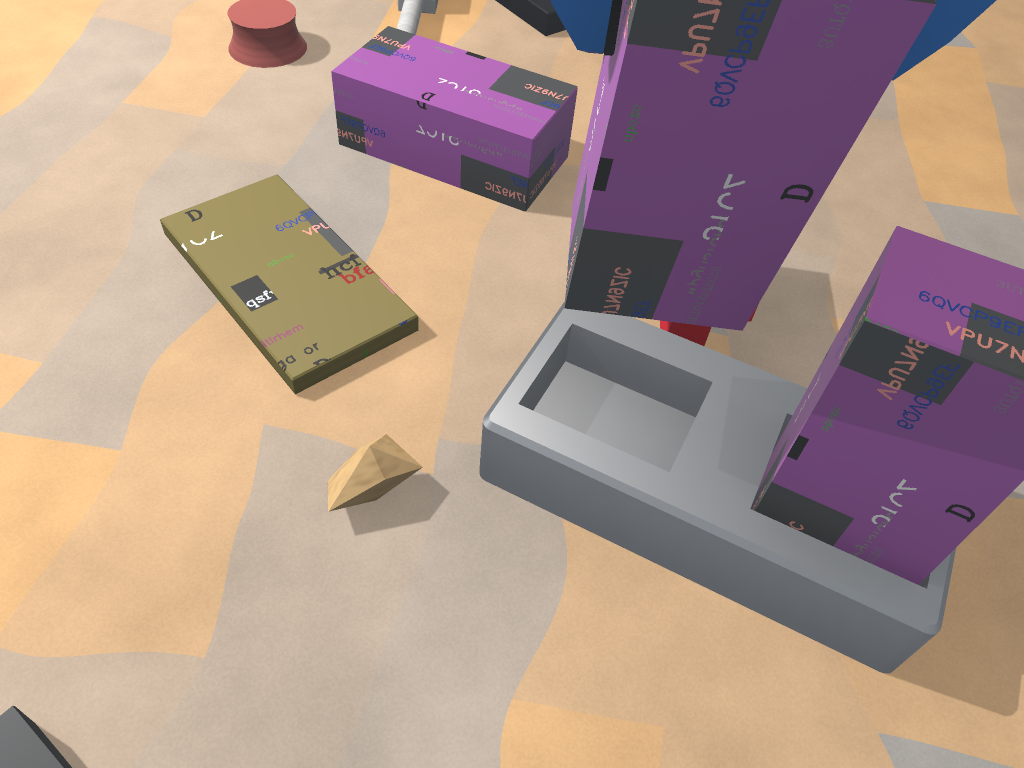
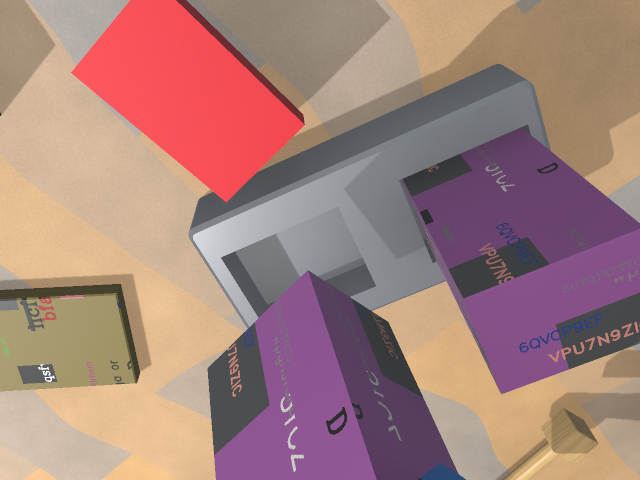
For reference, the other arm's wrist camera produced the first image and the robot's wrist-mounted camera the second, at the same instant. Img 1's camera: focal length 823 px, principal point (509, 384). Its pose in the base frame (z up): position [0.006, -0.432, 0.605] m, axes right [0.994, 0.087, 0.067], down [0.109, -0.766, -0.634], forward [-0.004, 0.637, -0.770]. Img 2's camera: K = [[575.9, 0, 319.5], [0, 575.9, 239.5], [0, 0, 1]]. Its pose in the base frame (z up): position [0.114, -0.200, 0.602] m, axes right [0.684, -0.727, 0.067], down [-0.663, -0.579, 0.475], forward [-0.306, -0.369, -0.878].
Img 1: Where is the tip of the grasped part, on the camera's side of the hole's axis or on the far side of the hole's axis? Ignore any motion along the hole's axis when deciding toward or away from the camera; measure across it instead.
Far side
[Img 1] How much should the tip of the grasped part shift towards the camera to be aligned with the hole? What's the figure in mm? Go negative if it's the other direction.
4
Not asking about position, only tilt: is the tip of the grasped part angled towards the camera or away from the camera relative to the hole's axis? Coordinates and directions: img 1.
Away
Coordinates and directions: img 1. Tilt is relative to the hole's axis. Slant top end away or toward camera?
away
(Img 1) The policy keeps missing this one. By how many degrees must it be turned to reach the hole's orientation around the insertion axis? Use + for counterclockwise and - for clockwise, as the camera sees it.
-23°
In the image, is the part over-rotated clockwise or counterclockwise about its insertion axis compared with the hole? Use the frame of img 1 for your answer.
counterclockwise
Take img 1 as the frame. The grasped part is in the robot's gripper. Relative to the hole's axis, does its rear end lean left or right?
Right
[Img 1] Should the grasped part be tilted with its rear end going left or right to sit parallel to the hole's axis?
Left
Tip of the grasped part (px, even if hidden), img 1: (653, 264)
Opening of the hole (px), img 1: (617, 392)
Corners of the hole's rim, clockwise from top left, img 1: (572, 323), (712, 382), (669, 472), (518, 403)
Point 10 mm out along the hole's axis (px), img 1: (623, 370)
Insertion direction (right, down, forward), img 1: [-0.07, 0.63, 0.77]
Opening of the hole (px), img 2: (300, 272)
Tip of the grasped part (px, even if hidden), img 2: (299, 343)
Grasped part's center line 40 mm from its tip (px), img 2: (329, 460)
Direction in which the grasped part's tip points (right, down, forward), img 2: [-0.21, -0.55, 0.81]
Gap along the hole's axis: 46 mm
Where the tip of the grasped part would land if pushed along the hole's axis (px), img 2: (294, 263)
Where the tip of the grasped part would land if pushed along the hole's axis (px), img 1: (622, 382)
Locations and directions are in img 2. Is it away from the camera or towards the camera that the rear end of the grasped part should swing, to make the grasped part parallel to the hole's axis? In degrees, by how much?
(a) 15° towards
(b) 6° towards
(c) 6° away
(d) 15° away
b
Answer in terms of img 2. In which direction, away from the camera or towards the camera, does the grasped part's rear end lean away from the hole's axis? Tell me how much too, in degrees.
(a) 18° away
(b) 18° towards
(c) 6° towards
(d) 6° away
d
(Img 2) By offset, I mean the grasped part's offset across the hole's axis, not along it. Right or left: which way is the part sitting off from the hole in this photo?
left
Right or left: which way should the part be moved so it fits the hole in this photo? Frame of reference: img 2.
right
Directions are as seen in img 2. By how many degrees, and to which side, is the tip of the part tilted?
8° to the left
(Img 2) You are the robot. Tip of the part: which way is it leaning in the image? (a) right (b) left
b
